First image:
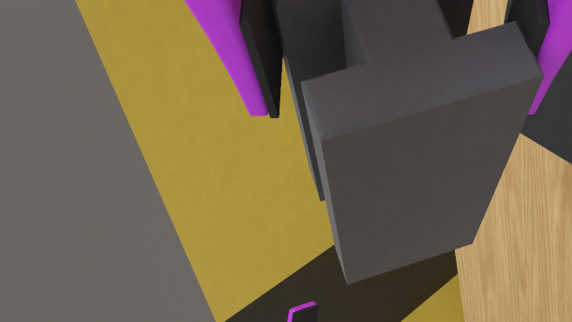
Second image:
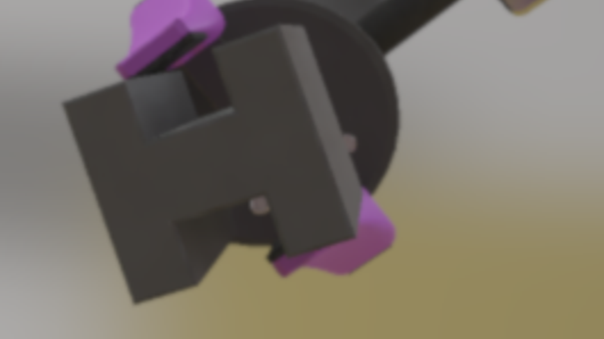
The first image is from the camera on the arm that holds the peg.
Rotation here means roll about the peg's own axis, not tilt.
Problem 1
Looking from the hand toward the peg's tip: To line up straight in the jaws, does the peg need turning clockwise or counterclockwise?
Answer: Clockwise
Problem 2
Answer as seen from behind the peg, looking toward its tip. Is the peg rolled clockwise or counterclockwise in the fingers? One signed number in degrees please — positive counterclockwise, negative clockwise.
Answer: +18
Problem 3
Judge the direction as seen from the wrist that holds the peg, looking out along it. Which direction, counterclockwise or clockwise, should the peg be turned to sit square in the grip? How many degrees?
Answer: 18° clockwise
